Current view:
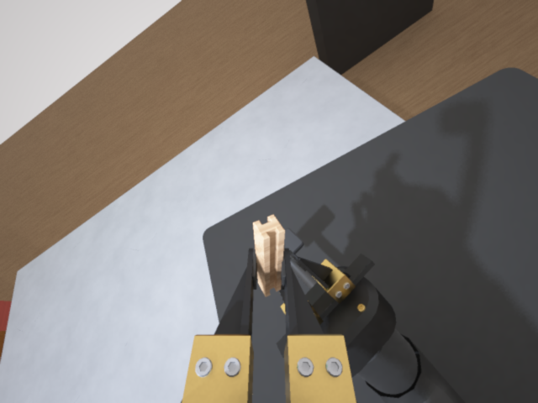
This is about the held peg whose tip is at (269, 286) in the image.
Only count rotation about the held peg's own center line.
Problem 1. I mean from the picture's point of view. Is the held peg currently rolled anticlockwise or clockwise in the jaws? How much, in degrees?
anticlockwise, 27.4 degrees
